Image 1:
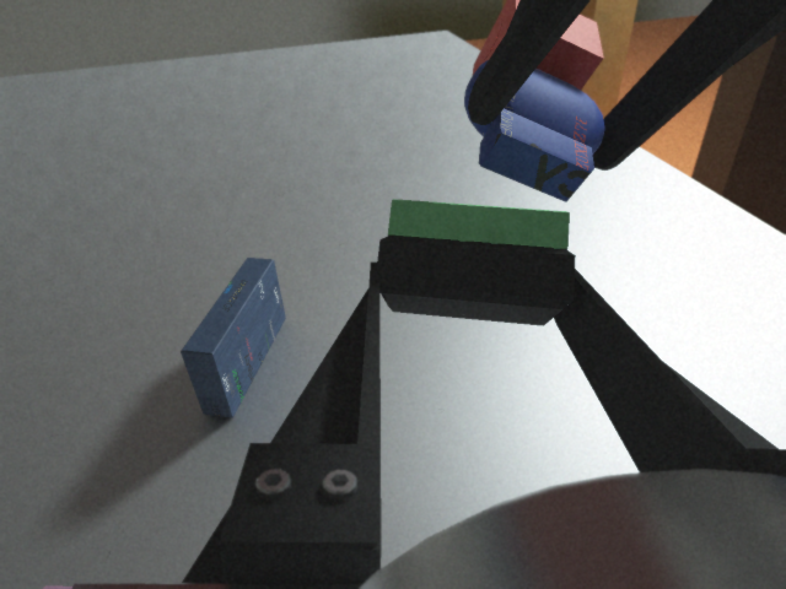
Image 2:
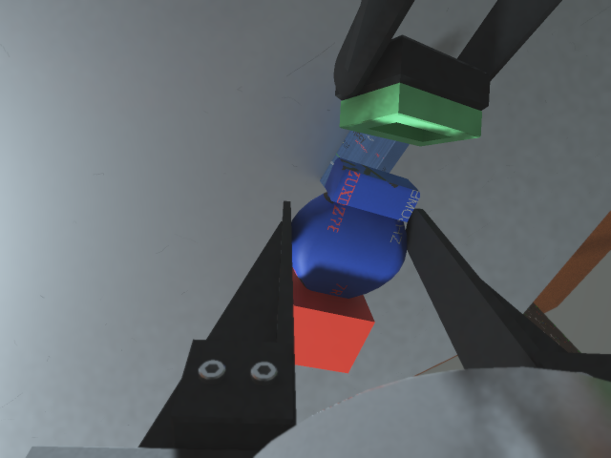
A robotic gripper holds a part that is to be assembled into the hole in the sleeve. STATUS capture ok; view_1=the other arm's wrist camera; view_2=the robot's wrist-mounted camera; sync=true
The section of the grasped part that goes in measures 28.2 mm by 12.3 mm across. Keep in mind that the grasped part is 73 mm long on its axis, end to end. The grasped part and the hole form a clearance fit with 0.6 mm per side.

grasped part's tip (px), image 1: (535, 169)
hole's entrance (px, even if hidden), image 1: (476, 222)
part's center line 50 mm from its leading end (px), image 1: (533, 77)
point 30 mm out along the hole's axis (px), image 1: (485, 119)
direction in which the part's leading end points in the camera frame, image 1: [-0.15, 0.75, -0.64]
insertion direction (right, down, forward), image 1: [-0.11, 0.98, -0.19]
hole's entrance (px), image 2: (410, 133)
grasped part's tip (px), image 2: (378, 174)
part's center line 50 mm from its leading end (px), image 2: (325, 293)
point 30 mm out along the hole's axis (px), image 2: (406, 217)
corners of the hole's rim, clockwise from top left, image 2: (367, 128), (396, 122), (452, 137), (422, 142)
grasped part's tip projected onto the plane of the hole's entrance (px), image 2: (381, 125)
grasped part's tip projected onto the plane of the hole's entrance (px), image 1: (532, 226)
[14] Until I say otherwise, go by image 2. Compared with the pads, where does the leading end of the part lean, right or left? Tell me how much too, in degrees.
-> right, 15°
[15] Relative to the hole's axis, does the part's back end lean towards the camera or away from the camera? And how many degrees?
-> away, 21°
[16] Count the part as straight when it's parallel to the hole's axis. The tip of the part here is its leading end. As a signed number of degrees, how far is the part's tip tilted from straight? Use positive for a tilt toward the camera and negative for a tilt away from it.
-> +21°
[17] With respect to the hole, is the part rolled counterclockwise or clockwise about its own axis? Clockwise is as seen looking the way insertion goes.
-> counterclockwise
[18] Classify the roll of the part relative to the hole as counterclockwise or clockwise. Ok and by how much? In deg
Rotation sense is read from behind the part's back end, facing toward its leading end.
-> counterclockwise, 22°
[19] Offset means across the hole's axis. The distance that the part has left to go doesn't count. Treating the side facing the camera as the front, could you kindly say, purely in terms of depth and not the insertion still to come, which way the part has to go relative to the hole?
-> Toward the back
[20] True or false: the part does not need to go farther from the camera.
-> False
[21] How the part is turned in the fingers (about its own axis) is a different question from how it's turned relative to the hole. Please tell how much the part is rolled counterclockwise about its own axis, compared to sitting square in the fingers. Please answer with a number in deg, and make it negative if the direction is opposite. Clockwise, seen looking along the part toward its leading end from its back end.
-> -6
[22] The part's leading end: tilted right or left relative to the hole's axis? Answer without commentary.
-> right
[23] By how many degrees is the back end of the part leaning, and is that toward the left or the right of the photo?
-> 21°, toward the left.
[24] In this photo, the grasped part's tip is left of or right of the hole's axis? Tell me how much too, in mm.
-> left, 9.9 mm
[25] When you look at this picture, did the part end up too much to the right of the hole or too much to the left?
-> left
